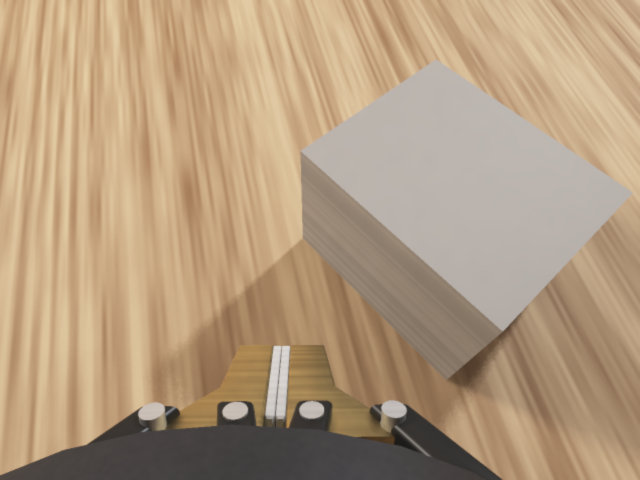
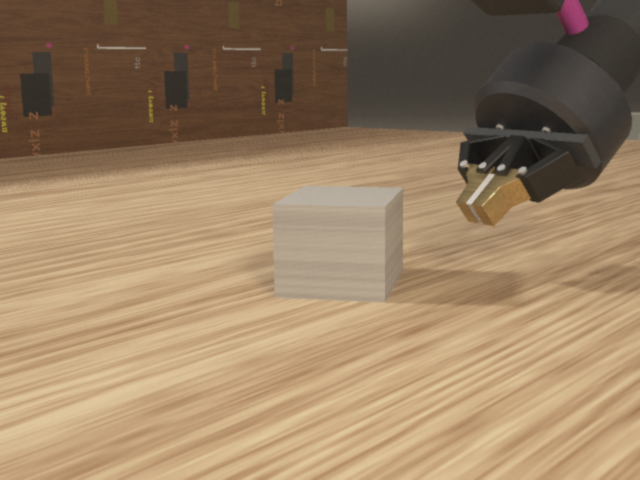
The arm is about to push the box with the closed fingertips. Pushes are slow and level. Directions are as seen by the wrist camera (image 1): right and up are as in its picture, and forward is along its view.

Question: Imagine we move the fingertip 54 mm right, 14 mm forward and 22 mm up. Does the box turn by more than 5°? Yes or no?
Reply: Yes

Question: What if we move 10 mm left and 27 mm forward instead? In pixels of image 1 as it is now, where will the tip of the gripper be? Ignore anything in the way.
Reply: (256, 347)
